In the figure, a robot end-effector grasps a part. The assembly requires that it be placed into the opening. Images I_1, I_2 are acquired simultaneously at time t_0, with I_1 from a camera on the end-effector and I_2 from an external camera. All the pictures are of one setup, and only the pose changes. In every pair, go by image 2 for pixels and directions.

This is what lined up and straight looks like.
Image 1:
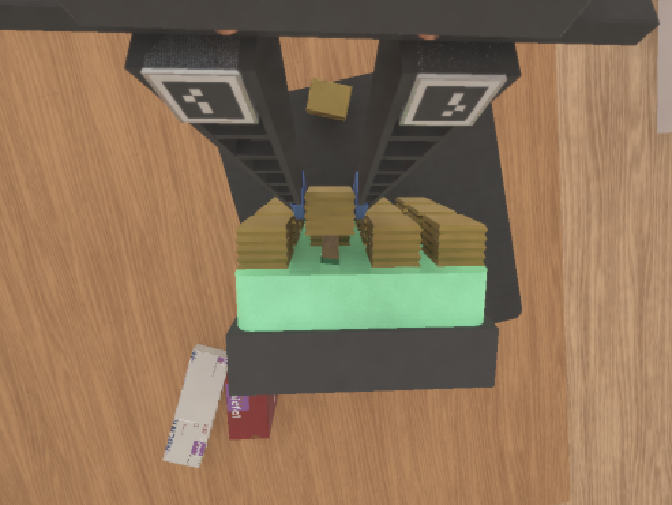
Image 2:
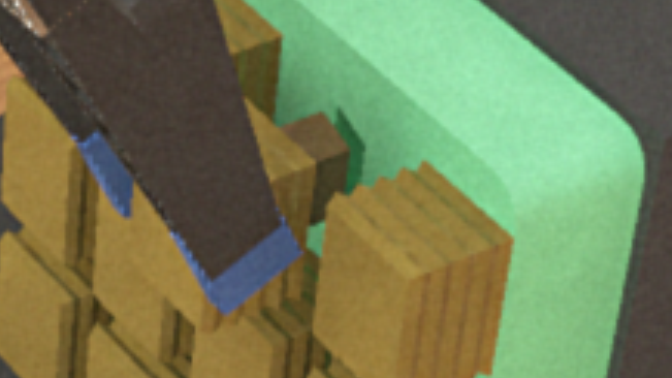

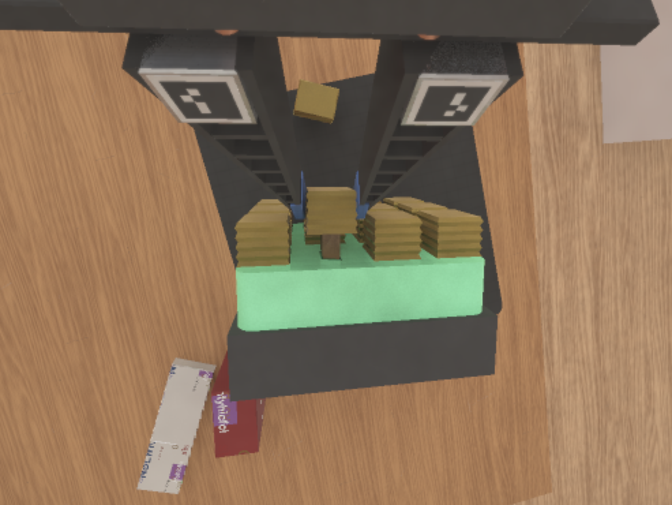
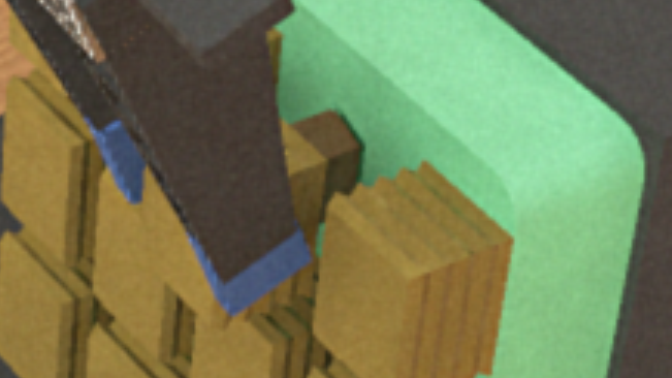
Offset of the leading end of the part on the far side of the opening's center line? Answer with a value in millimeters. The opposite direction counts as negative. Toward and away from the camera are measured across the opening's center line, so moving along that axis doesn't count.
0.1
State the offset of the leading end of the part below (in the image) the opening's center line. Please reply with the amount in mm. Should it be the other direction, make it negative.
0.2
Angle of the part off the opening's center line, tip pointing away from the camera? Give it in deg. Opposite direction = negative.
0
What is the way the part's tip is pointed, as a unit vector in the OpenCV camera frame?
[0.88, -0.33, 0.33]

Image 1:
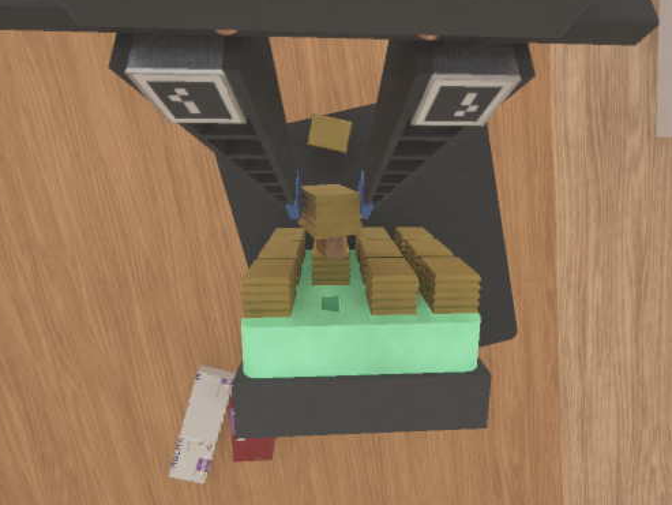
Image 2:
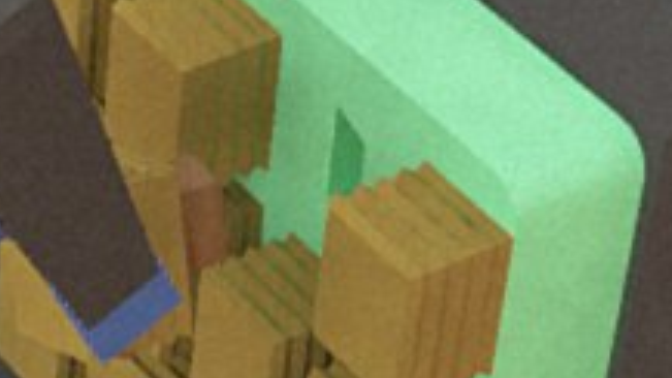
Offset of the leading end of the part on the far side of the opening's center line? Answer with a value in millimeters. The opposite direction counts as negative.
-2.0
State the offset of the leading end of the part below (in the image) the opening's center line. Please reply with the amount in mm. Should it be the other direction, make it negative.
-0.1
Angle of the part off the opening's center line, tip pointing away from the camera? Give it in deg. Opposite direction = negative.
3
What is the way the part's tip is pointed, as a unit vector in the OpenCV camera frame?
[0.88, -0.28, 0.37]

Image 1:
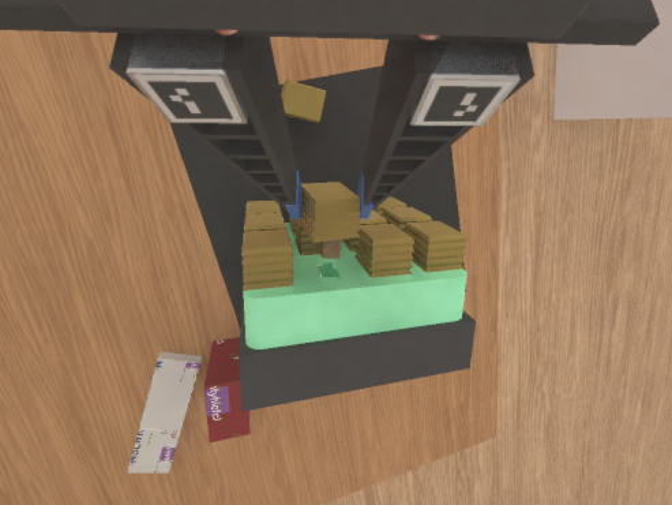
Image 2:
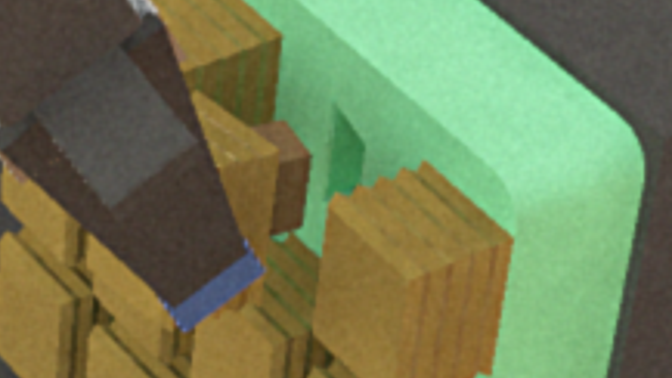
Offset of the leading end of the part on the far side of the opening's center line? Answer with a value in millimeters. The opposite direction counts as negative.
-2.8
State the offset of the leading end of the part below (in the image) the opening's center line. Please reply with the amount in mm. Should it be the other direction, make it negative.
-0.5
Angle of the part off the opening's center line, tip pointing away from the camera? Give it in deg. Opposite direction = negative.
5
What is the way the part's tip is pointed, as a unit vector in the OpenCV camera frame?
[0.89, -0.23, 0.40]

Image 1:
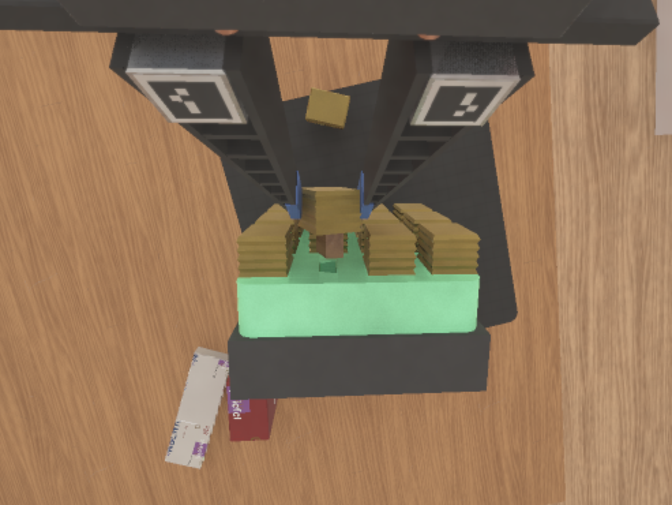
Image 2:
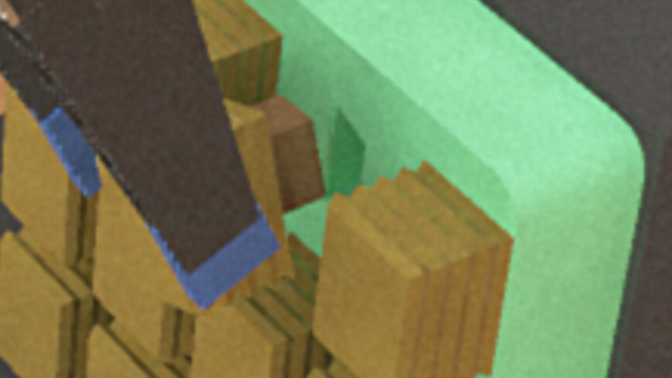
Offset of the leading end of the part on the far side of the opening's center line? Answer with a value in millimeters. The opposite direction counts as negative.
-4.4
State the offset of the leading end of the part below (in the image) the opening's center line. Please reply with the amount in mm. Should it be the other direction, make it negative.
-4.4
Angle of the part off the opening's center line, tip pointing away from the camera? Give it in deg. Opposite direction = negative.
-1
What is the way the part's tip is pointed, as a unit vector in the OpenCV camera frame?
[0.88, -0.36, 0.31]
